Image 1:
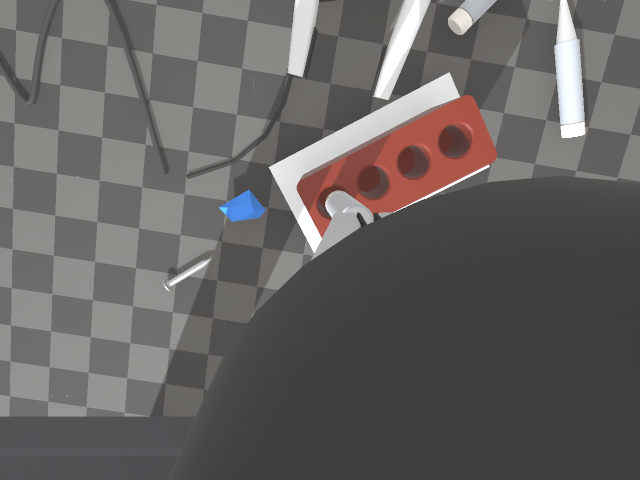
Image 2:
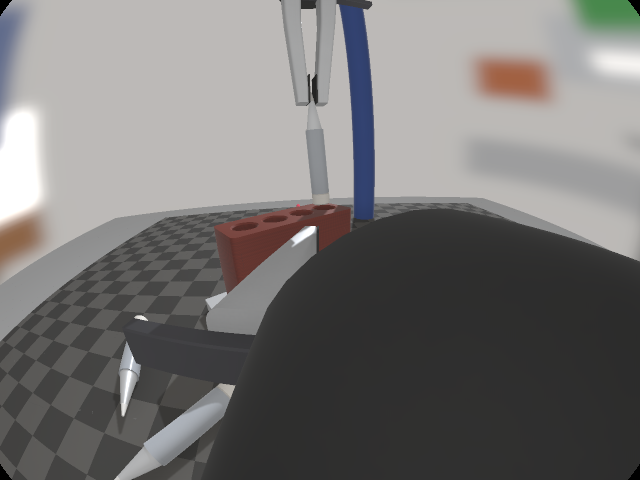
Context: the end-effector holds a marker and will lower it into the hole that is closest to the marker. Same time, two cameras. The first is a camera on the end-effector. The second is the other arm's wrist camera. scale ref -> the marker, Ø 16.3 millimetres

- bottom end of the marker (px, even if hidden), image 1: [338, 203]
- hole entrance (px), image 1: [333, 202]
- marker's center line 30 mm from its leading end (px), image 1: [344, 210]
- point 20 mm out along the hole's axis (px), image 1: [335, 206]
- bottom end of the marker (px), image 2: [321, 203]
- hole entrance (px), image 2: [324, 207]
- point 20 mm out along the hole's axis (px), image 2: [323, 186]
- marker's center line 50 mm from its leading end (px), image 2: [316, 150]
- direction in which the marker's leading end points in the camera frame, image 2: [0.09, 0.93, 0.36]
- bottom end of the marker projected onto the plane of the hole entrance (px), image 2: [321, 207]
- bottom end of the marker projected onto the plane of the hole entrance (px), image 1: [338, 202]
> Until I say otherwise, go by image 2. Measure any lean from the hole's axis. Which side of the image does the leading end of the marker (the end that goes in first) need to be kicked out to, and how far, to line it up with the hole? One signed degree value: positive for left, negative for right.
4°
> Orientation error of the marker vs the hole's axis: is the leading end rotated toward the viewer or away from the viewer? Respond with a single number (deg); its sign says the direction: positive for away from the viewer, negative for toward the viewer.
+1
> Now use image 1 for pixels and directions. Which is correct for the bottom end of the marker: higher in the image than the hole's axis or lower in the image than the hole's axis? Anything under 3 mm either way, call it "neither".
neither
